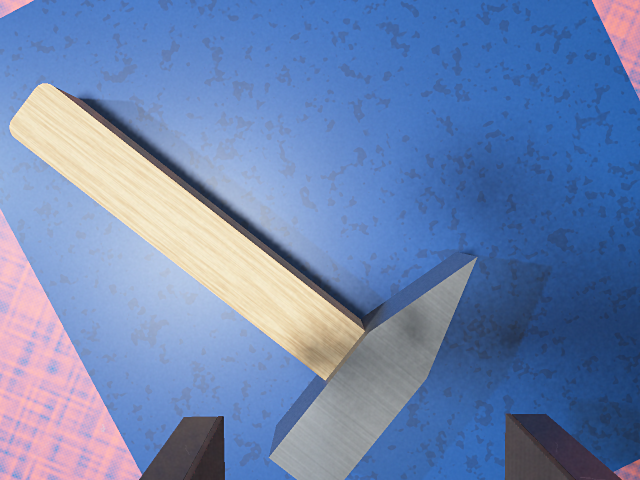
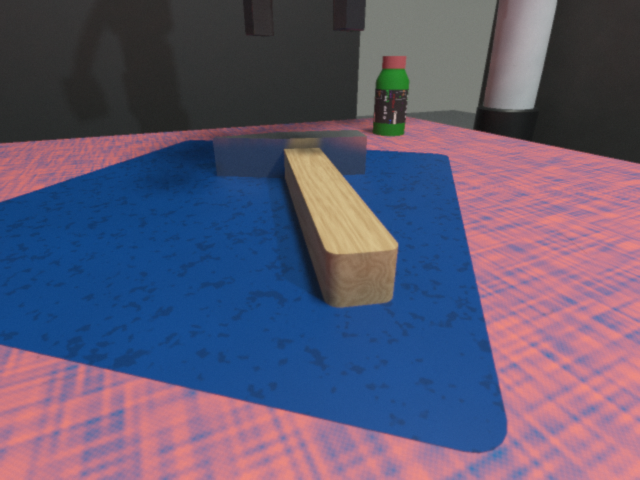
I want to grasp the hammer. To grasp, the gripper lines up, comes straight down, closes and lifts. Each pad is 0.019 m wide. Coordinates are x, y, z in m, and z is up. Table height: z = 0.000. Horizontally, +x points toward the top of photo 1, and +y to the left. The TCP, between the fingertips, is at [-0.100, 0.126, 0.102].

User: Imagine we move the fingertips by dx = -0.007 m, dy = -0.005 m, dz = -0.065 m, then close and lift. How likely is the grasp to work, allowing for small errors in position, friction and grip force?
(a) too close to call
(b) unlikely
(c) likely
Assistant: b
